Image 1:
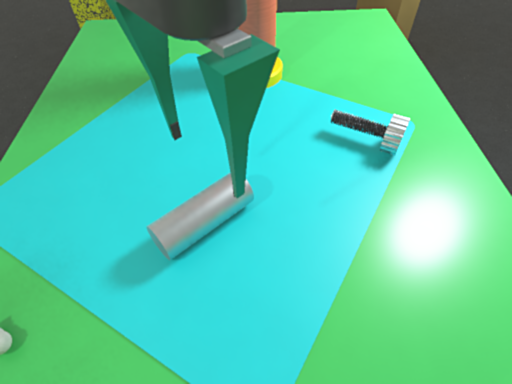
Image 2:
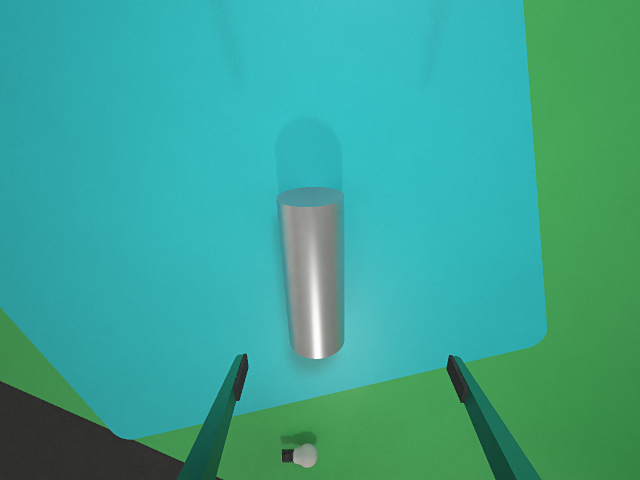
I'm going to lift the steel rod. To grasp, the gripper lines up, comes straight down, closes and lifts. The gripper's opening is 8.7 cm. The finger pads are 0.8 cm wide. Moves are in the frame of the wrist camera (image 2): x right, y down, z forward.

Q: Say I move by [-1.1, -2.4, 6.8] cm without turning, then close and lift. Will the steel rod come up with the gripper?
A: No.

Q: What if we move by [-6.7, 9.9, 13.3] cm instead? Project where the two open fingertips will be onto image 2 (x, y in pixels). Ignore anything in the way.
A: [202, 420] and [305, 421]

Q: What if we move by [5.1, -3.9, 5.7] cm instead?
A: [351, 261] and [494, 262]
